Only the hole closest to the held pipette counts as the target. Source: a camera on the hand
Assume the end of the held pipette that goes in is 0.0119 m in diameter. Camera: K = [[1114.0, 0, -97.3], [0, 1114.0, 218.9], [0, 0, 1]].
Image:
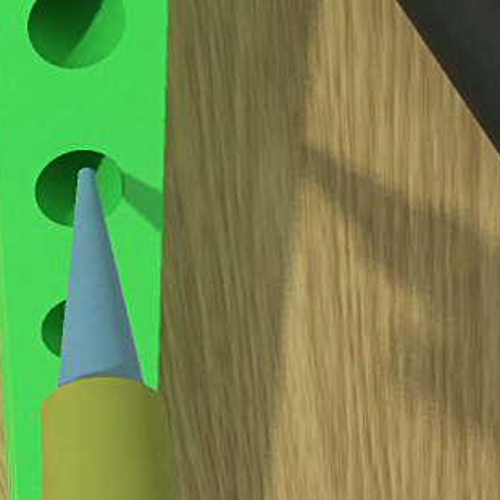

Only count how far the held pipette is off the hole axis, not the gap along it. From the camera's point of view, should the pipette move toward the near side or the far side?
Toward the far side.
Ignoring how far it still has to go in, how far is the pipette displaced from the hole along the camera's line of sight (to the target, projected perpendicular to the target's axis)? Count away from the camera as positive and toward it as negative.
-5 mm
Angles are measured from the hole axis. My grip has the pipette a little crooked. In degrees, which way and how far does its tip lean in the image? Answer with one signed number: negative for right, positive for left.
-9°
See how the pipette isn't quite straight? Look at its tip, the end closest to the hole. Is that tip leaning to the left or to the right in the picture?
Right
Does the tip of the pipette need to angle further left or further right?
Further left
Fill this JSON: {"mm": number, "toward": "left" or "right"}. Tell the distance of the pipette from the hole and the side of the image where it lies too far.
{"mm": 2, "toward": "right"}
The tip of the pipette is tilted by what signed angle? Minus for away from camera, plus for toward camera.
+16°
